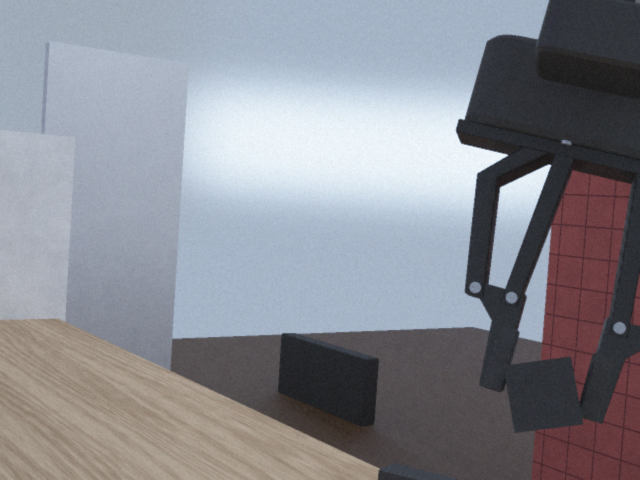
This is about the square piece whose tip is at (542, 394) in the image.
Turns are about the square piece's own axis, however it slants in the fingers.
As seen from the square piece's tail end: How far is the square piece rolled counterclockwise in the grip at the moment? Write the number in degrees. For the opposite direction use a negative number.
-25
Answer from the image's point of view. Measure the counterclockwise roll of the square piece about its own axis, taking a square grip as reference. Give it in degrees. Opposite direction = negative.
25
